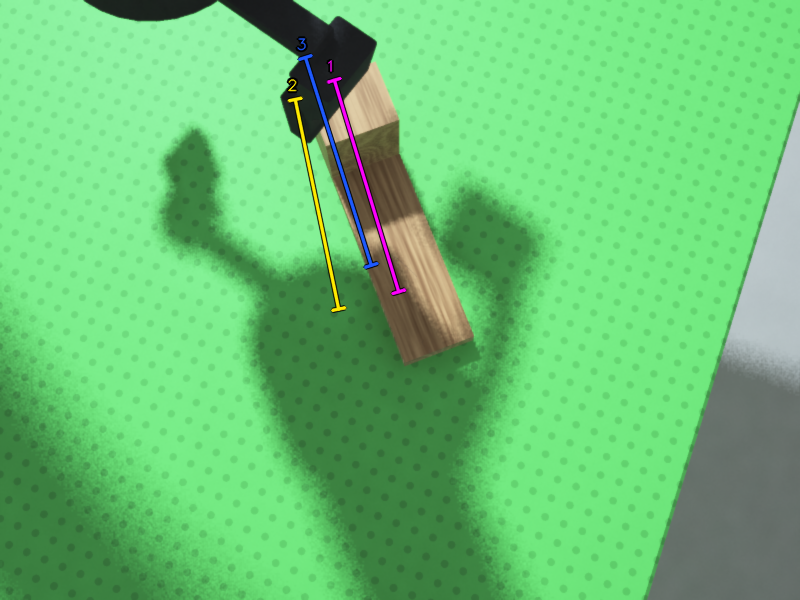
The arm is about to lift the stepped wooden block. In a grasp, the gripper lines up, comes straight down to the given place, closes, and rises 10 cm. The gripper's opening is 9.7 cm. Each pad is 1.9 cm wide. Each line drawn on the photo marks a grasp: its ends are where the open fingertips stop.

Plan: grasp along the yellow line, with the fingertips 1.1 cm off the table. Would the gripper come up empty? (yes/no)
yes
